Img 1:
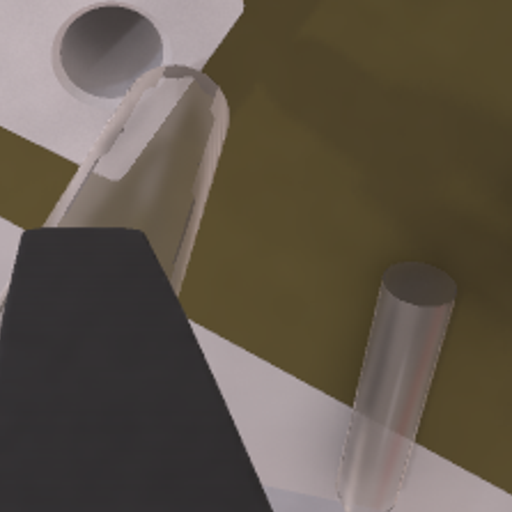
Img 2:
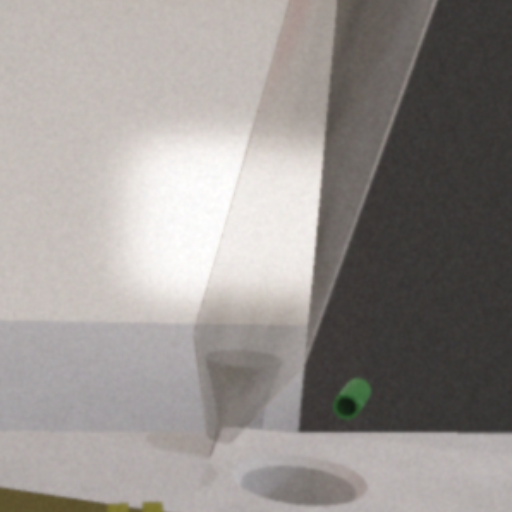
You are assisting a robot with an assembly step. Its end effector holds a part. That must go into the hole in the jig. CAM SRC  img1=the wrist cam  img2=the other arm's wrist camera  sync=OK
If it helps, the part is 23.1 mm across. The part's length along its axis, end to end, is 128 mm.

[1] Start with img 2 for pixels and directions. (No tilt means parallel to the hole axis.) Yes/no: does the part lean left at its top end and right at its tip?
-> no
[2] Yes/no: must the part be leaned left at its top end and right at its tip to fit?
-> yes
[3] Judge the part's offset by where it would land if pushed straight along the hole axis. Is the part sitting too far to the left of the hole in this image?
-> Yes
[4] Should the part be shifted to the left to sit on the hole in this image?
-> No
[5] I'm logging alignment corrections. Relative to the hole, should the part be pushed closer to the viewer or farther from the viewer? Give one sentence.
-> It should be pushed farther from the viewer.
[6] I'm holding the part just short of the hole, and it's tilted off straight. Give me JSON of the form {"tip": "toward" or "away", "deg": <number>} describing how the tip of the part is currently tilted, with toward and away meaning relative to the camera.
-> {"tip": "away", "deg": 6.4}
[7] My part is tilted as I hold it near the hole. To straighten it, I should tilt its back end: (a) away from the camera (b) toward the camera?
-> a
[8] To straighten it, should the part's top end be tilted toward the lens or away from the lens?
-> Away from the lens, 6.4 degrees.
